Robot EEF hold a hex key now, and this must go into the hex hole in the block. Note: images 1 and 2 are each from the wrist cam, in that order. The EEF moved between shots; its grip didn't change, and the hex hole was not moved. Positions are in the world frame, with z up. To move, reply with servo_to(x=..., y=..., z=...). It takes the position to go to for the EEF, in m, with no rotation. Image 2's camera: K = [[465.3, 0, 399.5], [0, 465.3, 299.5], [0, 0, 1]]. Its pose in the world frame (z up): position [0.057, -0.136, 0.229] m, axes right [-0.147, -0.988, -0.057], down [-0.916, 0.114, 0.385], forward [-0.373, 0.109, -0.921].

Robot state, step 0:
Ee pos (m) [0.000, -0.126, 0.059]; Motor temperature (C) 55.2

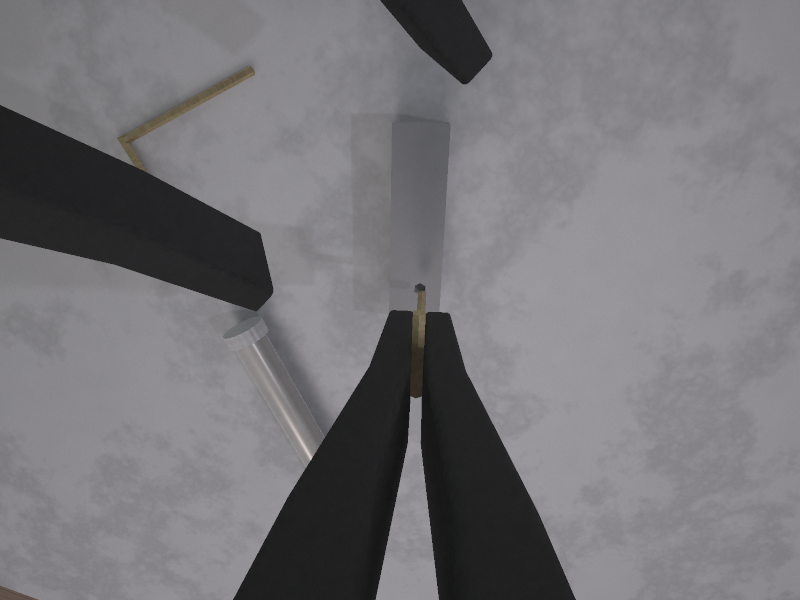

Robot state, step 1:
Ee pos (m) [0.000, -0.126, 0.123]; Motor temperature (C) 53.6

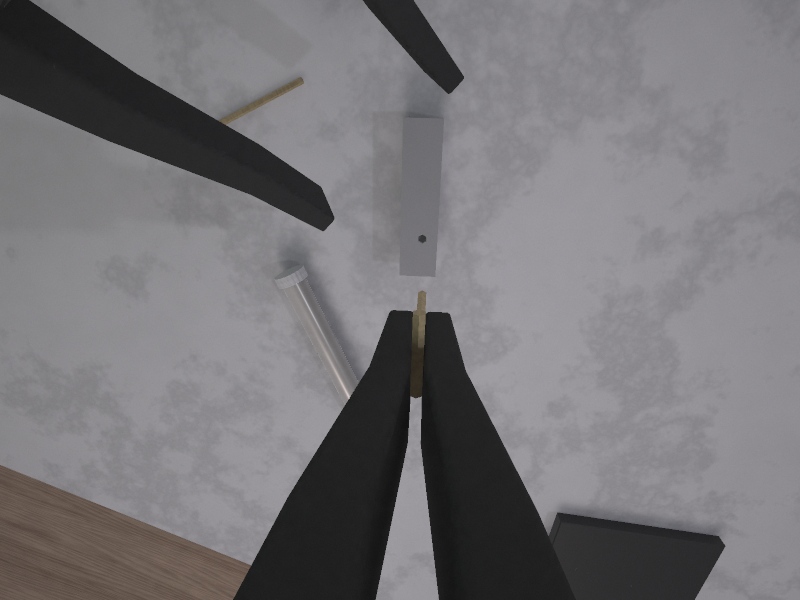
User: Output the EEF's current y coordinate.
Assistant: -0.126
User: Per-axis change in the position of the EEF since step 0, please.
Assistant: [0.000, 0.000, 0.064]
